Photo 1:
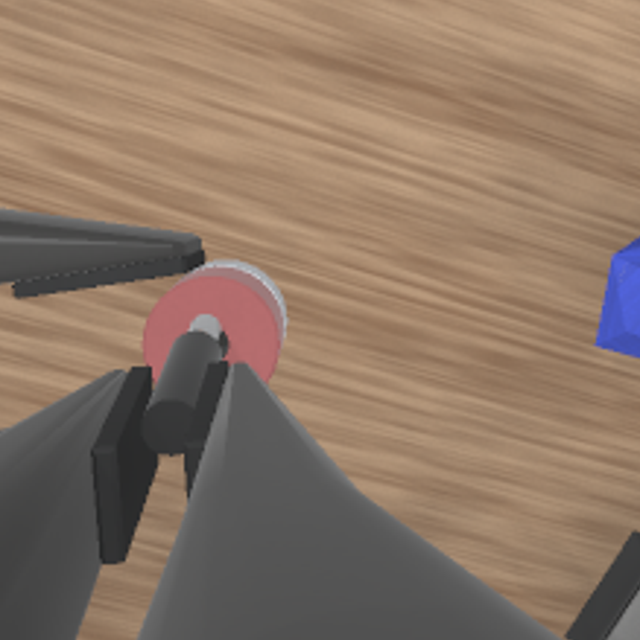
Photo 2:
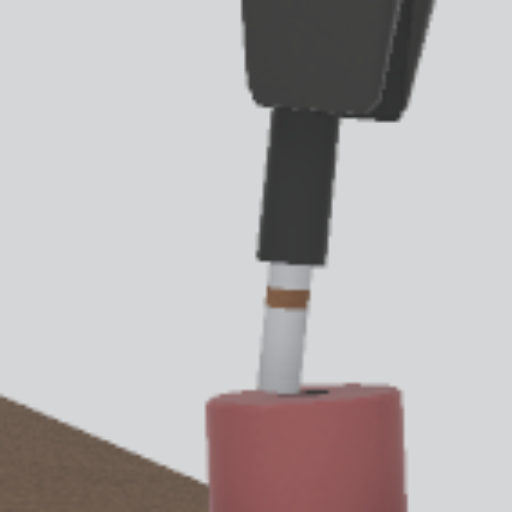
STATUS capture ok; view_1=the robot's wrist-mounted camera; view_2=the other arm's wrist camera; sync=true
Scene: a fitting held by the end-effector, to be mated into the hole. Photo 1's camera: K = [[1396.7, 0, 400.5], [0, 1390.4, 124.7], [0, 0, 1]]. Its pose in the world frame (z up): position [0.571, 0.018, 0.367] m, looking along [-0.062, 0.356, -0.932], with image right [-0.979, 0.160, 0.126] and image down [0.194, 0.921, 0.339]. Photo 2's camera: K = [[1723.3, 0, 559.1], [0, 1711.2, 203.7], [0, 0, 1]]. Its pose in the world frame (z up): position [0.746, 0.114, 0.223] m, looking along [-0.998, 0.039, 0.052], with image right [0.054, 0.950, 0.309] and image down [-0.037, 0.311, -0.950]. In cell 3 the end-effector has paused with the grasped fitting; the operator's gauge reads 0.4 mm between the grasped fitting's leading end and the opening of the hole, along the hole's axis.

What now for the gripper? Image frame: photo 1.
Swing the fitting's rear end 8° toward the top of the picture, pivoting on its tip. Shift the fitting 0.001 m right and 0.002 m toward the bottom of the picture. Then slide it straight in.
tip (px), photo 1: [205, 328]
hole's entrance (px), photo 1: [210, 344]
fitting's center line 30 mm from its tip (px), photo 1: [177, 409]
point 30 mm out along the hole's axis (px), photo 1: [183, 389]
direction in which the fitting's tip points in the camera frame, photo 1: [-0.04, -0.14, 0.99]
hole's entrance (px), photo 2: [304, 393]
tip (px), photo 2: [278, 390]
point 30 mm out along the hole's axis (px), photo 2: [290, 62]
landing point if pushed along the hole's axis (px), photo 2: [278, 394]
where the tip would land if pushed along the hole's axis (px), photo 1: [206, 327]
